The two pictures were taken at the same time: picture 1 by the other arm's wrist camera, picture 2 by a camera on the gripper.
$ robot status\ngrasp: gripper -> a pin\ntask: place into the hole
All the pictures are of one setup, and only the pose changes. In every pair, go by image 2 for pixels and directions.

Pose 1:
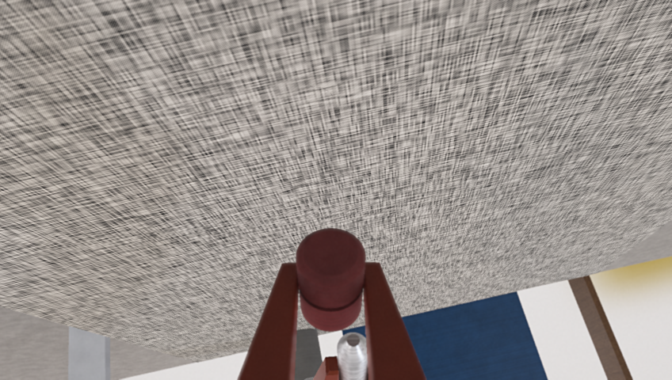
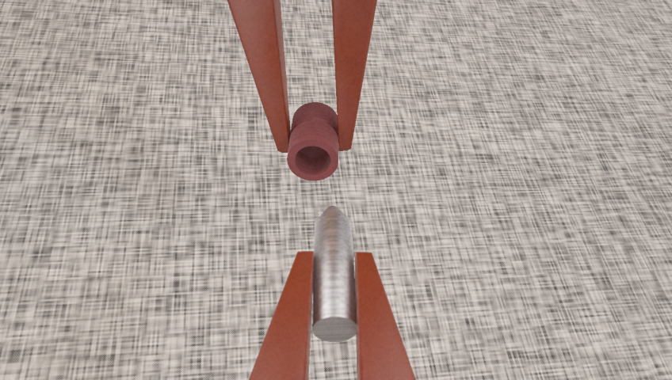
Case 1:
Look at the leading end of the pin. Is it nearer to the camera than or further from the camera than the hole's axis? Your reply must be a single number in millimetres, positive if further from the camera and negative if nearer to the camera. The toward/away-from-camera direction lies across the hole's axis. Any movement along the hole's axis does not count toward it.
-0.5

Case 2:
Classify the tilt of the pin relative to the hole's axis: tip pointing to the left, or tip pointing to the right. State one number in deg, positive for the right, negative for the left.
-1.7
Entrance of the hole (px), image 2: (312, 160)
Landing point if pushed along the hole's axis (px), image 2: (333, 160)
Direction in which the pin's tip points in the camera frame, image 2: [-0.02, -0.67, 0.75]

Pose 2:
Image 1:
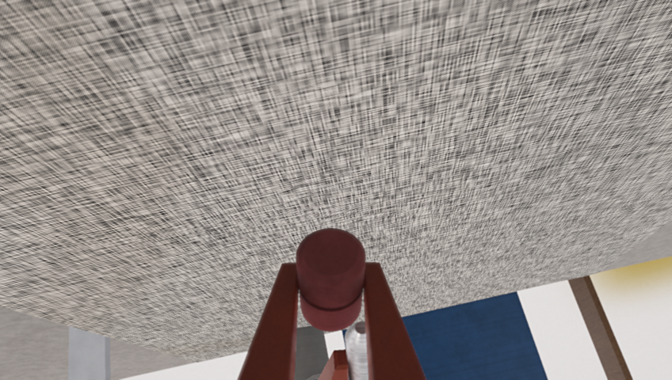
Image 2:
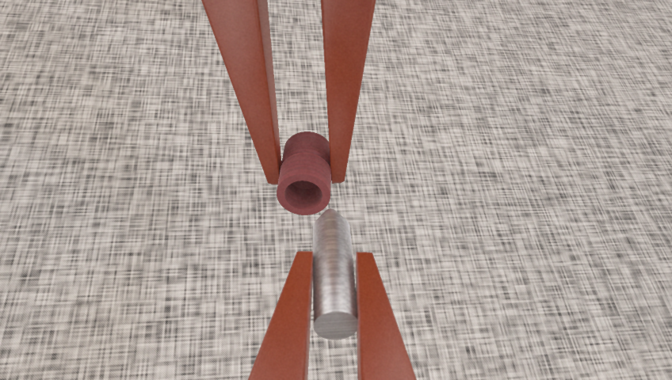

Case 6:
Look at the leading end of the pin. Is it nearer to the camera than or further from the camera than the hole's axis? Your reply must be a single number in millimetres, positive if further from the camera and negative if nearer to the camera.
-3.0

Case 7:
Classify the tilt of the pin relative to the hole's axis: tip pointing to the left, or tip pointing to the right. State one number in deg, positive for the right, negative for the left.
-3.5
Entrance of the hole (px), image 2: (303, 195)
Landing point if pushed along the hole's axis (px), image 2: (331, 189)
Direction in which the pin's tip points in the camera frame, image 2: [-0.04, -0.61, 0.79]

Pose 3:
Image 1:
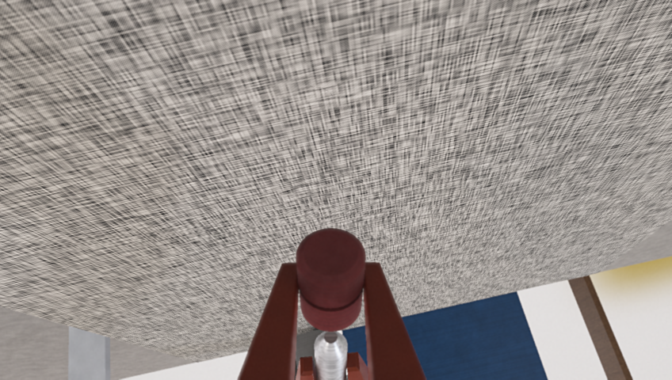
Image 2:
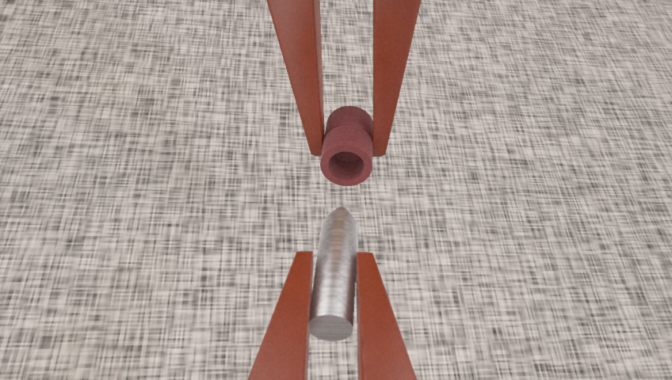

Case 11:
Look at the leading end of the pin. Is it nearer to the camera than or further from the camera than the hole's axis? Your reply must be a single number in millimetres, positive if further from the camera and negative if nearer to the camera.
0.0

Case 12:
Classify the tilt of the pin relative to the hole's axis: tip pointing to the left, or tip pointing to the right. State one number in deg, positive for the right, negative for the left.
-0.1
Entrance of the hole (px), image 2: (346, 166)
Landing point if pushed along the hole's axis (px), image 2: (345, 166)
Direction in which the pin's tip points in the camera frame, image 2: [0.07, -0.65, 0.76]

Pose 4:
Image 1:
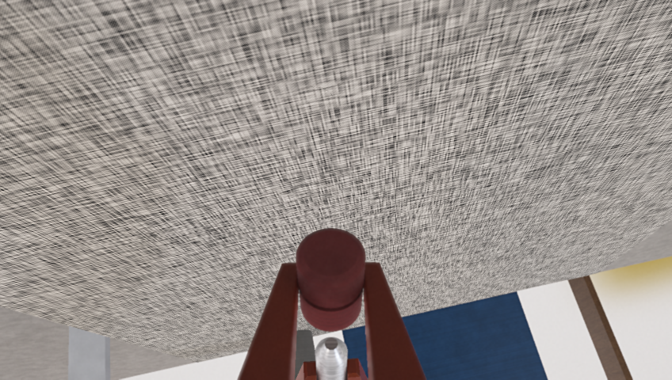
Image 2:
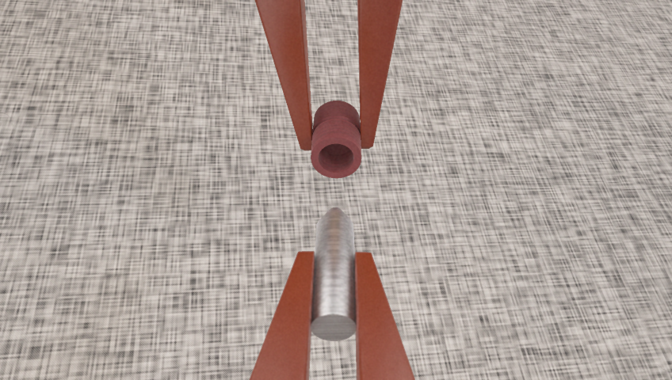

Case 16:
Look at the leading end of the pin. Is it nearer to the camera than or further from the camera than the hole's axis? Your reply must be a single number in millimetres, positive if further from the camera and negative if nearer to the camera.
0.0

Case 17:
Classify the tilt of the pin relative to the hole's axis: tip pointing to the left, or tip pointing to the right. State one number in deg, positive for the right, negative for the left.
0.0
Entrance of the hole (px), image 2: (336, 158)
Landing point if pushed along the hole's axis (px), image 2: (336, 158)
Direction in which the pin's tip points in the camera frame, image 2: [0.01, -0.64, 0.77]

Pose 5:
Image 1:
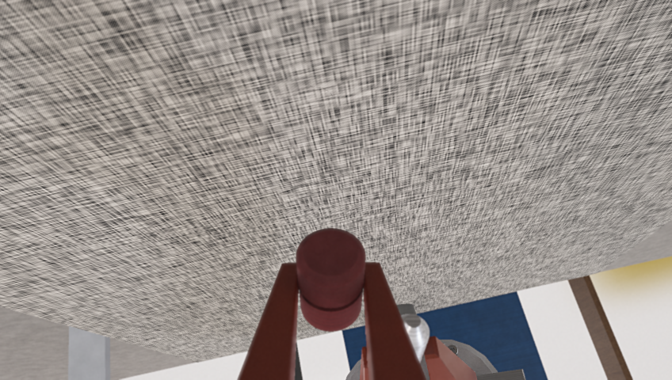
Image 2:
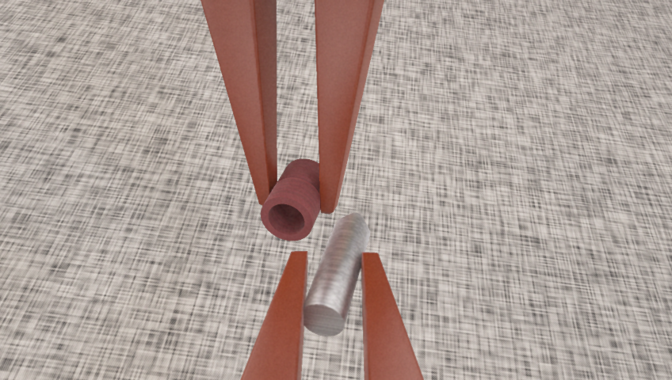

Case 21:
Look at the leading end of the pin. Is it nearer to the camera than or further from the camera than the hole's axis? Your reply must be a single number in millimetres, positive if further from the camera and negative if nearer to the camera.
-12.0

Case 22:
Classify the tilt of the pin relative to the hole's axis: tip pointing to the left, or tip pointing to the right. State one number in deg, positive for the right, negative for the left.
-0.2
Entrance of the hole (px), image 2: (286, 219)
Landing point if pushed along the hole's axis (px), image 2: (357, 215)
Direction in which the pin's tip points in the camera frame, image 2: [0.23, -0.55, 0.80]

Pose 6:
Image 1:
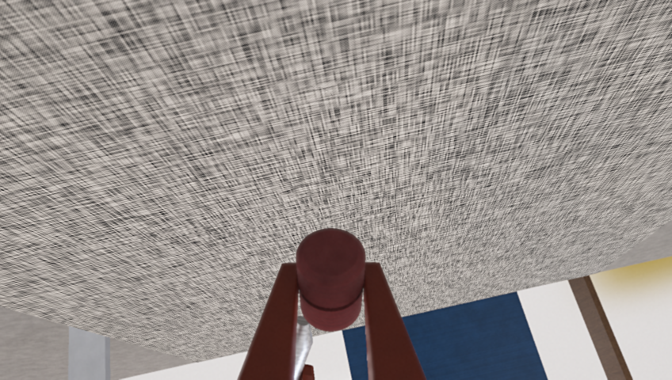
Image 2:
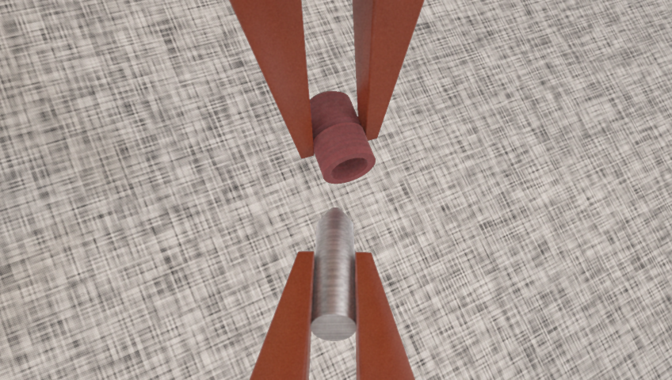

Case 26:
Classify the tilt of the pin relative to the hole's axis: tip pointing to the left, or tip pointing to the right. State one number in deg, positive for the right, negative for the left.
13.1
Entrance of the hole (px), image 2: (349, 168)
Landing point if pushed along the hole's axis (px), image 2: (322, 177)
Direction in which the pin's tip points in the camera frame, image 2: [0.01, -0.64, 0.77]
